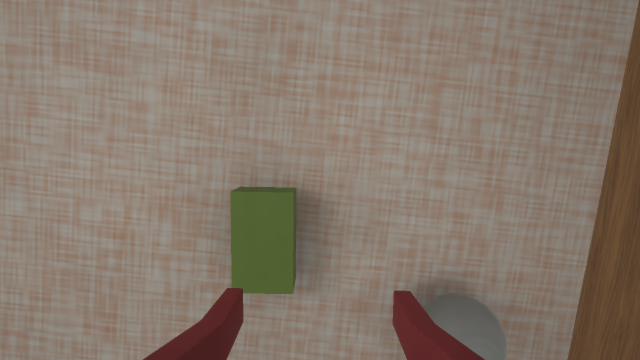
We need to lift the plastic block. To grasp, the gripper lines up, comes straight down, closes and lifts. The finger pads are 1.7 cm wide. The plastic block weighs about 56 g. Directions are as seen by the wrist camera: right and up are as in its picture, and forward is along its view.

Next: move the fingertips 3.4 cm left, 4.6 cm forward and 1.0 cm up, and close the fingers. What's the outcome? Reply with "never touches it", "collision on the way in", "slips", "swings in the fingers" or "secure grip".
never touches it

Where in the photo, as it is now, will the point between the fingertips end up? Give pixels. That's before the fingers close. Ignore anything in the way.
(262, 261)
